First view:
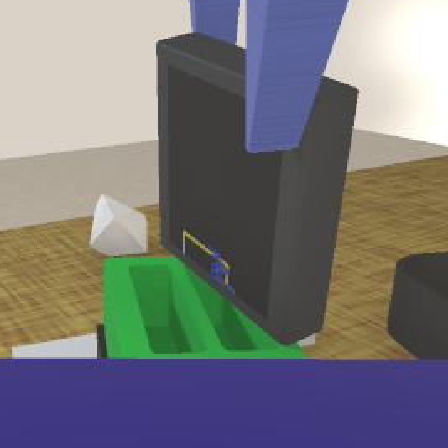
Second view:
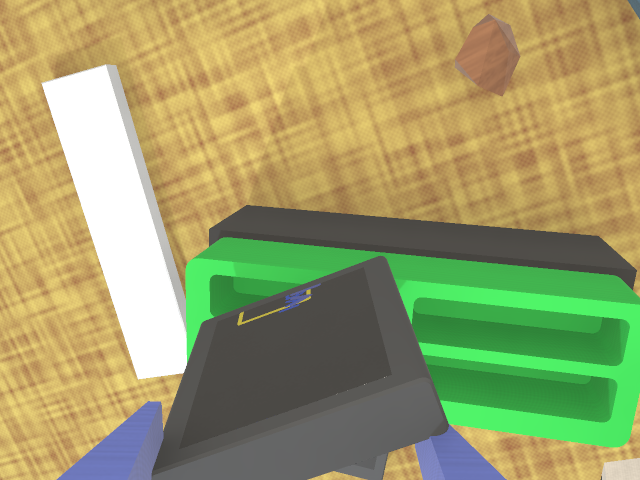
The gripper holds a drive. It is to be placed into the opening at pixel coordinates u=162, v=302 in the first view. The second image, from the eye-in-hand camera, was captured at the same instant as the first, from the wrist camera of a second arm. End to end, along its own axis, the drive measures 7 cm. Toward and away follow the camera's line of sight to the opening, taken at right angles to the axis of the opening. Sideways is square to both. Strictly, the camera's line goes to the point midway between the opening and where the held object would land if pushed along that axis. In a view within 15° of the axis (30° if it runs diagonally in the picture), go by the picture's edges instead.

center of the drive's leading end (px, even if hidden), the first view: [232, 282]
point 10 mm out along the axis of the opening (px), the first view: [163, 273]
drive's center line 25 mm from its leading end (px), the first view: [236, 213]
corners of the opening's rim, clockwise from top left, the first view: [127, 265], [170, 264], [209, 352], [151, 354]
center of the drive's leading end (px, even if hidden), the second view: [298, 307]
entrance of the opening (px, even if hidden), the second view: [299, 360]
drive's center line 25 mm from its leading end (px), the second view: [298, 346]
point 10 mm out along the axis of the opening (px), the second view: [292, 373]
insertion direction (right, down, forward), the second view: [0.18, -0.25, 0.95]
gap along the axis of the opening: 6.3 mm
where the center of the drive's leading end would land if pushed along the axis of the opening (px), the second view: [302, 300]
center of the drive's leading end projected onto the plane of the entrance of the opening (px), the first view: [231, 300]
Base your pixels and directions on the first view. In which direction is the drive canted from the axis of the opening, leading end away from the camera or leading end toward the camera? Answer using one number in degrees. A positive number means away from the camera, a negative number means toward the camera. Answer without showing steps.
+13
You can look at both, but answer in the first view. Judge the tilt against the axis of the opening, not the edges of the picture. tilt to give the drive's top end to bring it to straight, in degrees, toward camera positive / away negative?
-13°
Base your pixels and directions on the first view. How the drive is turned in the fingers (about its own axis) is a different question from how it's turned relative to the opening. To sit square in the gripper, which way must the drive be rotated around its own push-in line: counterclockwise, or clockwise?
It must be rotated clockwise, by 24 degrees.
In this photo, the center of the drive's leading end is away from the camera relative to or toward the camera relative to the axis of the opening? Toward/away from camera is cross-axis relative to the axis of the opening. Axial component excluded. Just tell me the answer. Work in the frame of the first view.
away
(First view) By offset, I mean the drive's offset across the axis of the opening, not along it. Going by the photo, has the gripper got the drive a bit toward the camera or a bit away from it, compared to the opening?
A bit away from the camera, 4.4 mm.
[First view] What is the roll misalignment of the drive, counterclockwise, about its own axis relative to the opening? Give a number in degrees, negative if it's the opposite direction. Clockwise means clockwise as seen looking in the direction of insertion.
+24
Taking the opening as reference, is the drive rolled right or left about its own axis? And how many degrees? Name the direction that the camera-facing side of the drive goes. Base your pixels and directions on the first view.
24 degrees right
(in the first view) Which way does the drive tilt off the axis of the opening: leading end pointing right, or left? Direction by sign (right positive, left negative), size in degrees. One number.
+1
